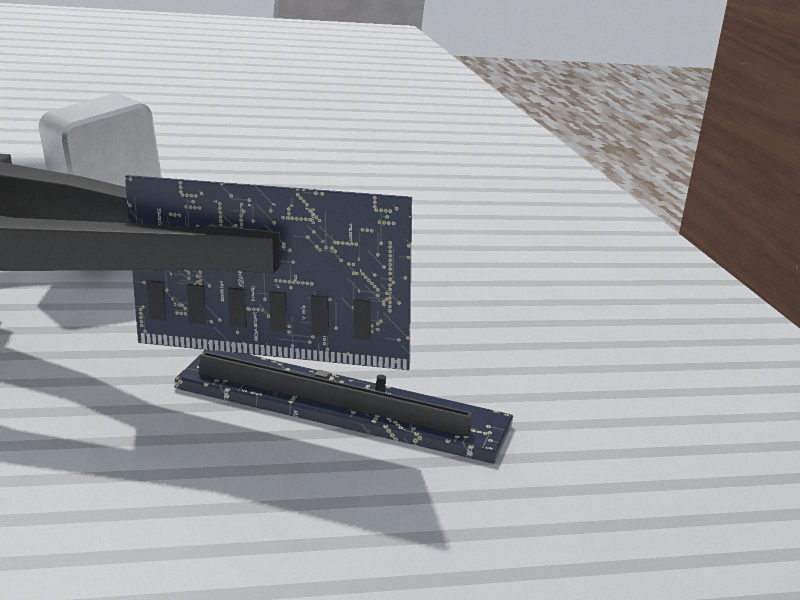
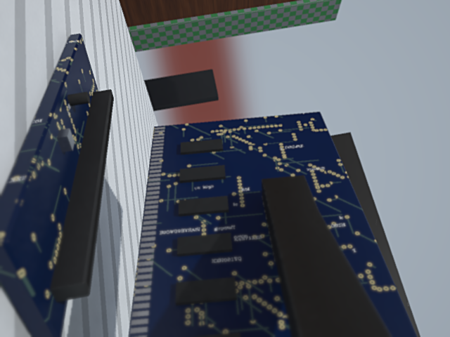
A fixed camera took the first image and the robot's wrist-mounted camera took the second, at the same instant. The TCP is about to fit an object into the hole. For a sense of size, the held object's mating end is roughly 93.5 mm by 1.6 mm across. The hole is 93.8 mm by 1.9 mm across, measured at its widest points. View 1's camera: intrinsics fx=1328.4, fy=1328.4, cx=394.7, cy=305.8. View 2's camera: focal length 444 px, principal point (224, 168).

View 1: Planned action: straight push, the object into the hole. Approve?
No. Swing the object's back end 6.0° to the right, pivoting on its leading end. Turn it 3.7° clockwise, as seen from its back end. Shift the object 22 mm to the right and 3 mm away from the viewer. Then push it straight in.
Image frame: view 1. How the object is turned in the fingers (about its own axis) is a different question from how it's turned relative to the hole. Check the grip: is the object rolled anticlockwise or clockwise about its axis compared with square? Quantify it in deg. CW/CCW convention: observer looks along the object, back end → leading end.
Anticlockwise, 3.7°
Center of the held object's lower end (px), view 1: (271, 355)
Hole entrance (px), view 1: (333, 383)
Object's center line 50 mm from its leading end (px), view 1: (266, 213)
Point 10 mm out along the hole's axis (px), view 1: (336, 356)
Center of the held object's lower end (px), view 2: (142, 223)
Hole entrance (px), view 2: (103, 162)
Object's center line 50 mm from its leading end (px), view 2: (325, 206)
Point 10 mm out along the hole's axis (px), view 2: (137, 156)
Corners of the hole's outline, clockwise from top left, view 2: (111, 95), (113, 99), (90, 280), (87, 274)
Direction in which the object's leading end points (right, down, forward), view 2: [-1.00, 0.09, 0.00]
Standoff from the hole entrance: 10 mm
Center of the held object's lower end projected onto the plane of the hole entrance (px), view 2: (107, 229)
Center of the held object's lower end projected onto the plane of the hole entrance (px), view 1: (269, 381)
